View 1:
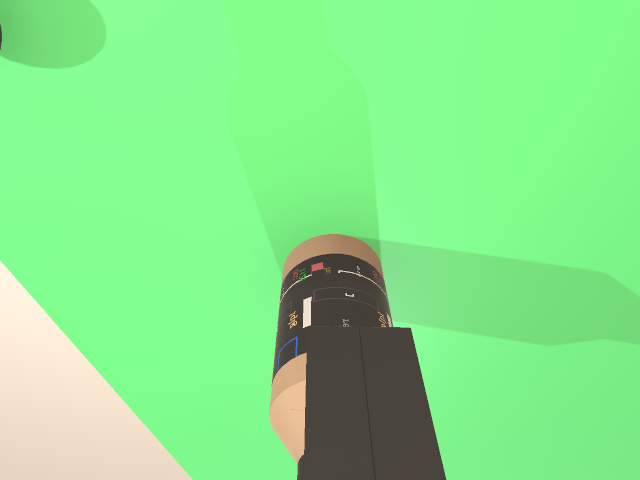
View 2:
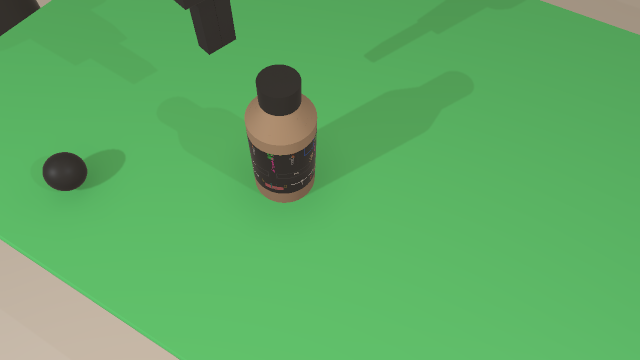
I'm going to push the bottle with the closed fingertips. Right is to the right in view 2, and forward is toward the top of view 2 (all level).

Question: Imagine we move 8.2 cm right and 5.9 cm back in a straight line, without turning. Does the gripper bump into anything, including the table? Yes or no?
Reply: Yes
